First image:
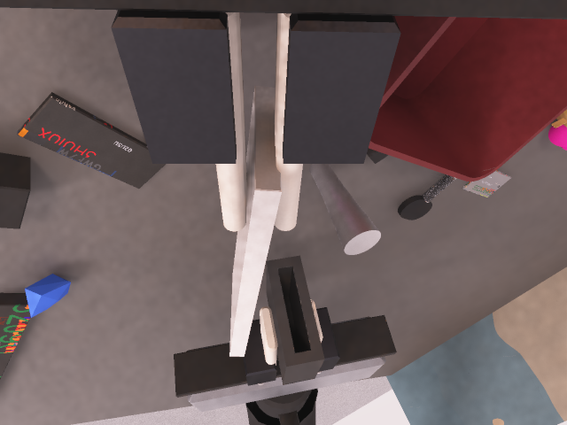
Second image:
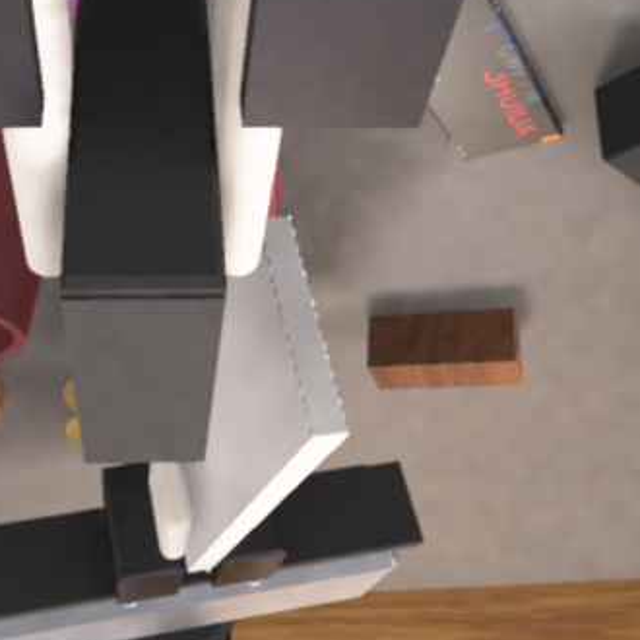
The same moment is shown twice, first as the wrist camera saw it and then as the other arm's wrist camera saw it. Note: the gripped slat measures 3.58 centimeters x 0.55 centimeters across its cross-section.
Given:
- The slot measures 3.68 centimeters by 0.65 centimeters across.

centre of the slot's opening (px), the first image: (293, 307)
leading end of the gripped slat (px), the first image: (238, 312)
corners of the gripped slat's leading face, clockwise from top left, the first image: (232, 273), (245, 274), (244, 356), (229, 356)
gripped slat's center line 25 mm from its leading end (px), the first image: (242, 282)
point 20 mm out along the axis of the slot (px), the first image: (296, 289)
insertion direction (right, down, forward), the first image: [-0.03, 0.53, 0.85]
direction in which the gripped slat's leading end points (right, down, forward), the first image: [-0.15, 0.62, 0.77]
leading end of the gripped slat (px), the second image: (300, 319)
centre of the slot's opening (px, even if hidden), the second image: (143, 311)
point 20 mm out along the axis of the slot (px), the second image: (144, 376)
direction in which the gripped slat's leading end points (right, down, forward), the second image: [0.17, -0.50, -0.85]
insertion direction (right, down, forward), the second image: [0.02, -0.58, -0.81]
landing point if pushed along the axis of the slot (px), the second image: (303, 306)
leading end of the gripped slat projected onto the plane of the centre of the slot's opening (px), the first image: (238, 315)
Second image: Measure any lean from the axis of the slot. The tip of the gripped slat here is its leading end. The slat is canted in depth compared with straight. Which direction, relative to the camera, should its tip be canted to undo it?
Away from the camera
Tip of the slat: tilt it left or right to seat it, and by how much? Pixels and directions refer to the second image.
Left by 9°
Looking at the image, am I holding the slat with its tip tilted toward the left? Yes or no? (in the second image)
No
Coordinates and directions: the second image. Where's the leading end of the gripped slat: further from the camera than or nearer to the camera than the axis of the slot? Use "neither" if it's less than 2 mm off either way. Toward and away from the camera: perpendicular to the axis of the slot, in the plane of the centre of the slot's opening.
further
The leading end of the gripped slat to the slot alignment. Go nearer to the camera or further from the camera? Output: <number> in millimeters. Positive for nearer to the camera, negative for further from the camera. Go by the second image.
+4.4
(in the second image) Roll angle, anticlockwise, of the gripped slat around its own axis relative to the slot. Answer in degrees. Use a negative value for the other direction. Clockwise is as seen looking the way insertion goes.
-9
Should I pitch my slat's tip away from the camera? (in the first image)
Yes.
